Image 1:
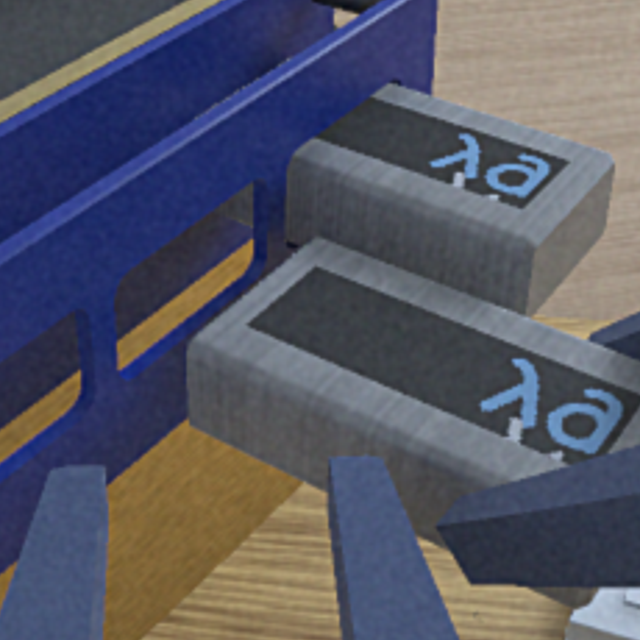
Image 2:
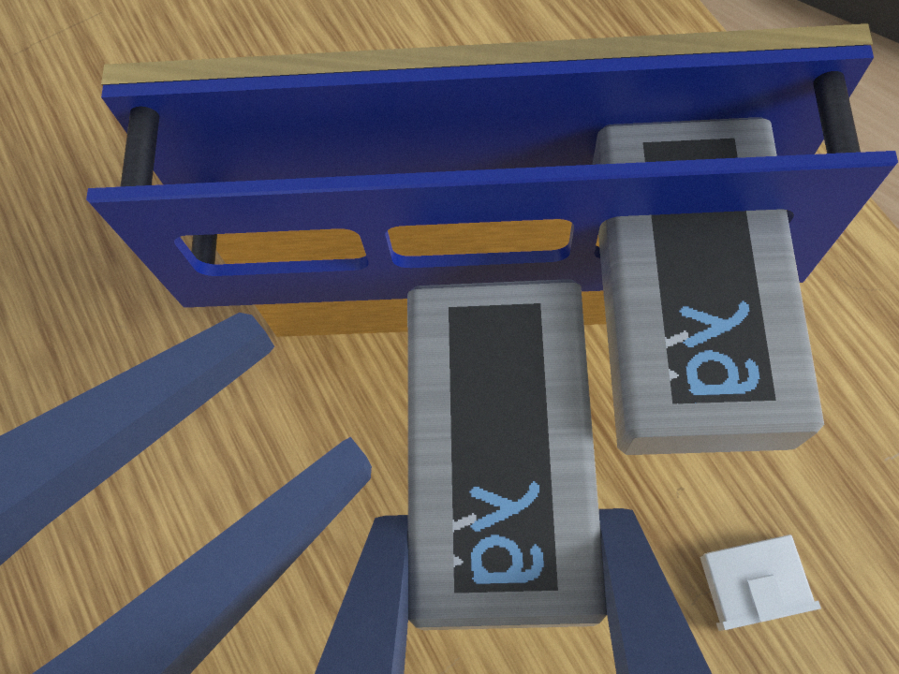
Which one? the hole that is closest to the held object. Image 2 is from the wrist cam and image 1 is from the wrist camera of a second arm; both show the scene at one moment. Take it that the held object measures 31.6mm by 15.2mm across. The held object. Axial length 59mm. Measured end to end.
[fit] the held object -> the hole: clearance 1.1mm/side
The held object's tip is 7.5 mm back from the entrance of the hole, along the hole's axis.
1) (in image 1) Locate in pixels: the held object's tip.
(251, 326)
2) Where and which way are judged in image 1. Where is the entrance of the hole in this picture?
(196, 276)
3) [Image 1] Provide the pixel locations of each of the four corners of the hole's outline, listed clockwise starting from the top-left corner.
(112, 282), (268, 170), (267, 271), (120, 388)
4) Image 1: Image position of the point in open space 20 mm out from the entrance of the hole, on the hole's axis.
(318, 328)
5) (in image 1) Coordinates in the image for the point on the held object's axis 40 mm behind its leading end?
(509, 438)
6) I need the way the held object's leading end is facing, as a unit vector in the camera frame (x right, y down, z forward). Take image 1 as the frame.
[-0.77, -0.30, 0.56]
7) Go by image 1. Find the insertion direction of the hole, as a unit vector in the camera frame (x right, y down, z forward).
[-0.77, -0.30, 0.56]
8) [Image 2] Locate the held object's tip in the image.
(494, 296)
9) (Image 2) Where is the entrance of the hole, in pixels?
(480, 244)
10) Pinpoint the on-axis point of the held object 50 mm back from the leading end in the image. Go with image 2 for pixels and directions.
(505, 569)
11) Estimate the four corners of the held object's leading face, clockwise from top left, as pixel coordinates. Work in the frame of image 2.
(413, 285), (574, 278), (569, 306), (420, 312)
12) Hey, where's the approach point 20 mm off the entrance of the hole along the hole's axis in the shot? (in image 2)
(483, 346)
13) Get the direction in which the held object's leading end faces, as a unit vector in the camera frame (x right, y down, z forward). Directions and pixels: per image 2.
[-0.02, -0.94, 0.35]
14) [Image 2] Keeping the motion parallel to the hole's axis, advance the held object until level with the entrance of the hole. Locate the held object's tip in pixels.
(492, 260)
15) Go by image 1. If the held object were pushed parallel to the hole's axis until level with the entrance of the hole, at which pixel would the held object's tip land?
(207, 307)
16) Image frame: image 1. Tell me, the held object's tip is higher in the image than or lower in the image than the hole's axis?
Lower
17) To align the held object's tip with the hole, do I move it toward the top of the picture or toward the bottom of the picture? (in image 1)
Up
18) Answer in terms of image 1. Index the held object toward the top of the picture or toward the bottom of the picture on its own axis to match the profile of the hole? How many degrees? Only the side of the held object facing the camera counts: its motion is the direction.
0 deg
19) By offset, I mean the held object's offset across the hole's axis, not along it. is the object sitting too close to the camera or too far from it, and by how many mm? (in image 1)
too far from the camera, 6.2 mm
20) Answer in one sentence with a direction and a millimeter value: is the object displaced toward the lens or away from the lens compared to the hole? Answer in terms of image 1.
It is displaced 6.2 mm away from the lens.
